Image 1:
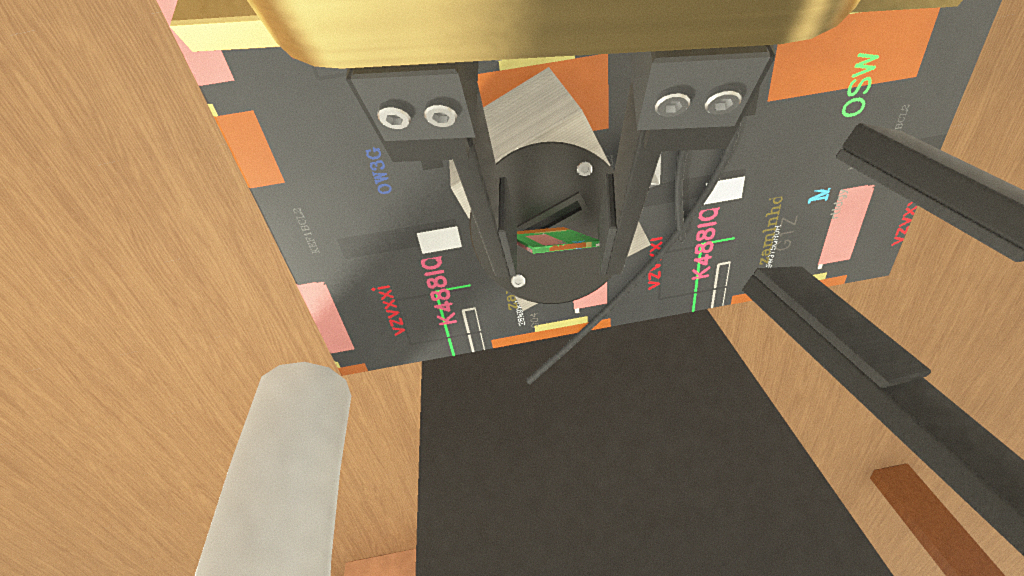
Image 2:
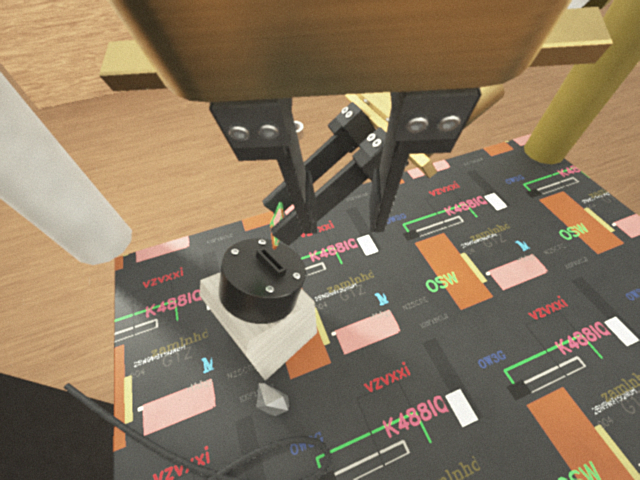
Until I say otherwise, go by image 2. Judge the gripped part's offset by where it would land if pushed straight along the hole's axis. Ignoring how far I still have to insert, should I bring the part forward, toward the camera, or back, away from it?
I should bring it forward.
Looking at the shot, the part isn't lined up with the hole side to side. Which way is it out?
Left
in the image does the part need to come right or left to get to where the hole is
right
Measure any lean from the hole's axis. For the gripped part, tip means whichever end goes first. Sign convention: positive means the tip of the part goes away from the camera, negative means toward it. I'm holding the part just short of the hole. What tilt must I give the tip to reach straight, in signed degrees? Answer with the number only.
-21
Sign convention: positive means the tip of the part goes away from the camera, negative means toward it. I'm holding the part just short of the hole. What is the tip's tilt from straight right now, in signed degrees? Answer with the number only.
21
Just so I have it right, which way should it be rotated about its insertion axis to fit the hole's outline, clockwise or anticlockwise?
Anticlockwise
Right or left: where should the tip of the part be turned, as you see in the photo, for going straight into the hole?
right
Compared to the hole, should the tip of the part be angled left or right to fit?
Right.
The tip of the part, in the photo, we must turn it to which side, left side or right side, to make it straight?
right
